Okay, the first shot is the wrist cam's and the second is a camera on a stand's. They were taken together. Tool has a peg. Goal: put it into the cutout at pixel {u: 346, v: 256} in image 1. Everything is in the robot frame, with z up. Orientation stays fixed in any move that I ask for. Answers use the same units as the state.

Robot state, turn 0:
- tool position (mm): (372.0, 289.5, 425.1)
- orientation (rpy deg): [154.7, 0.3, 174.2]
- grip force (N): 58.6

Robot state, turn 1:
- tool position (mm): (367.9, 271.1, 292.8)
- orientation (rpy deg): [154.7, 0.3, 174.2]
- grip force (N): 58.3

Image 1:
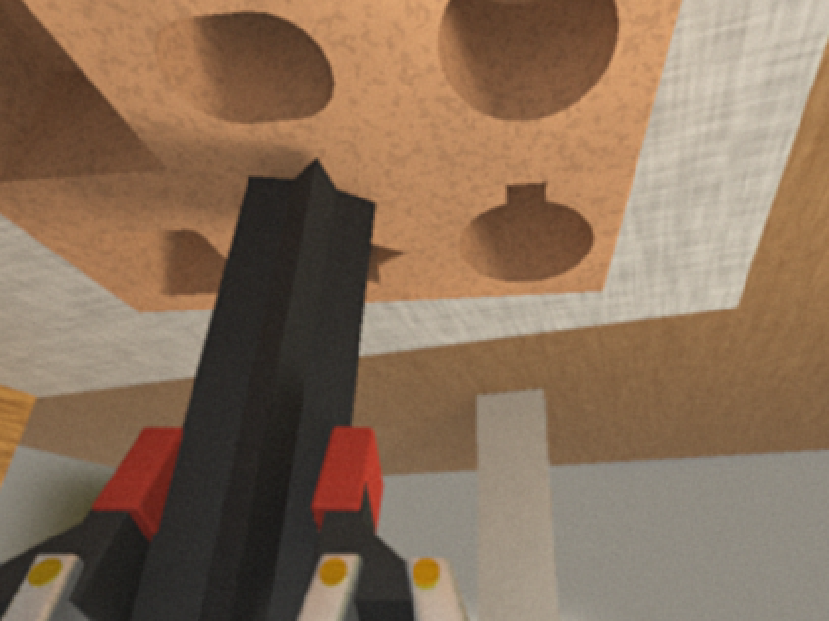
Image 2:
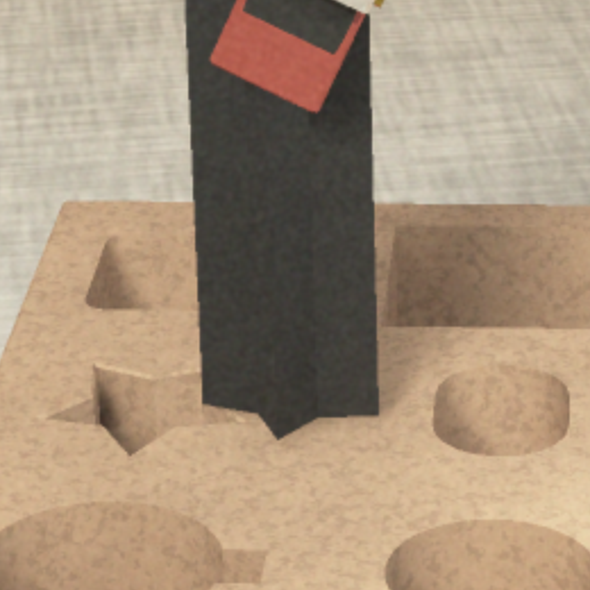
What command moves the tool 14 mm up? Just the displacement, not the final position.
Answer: (0.0, 0.0, 14.0)
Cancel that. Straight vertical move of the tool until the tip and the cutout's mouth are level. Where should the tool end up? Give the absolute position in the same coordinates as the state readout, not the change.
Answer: (367.9, 271.1, 290.7)
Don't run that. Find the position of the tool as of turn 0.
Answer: (372.0, 289.5, 425.1)
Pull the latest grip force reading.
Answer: 58.3 N
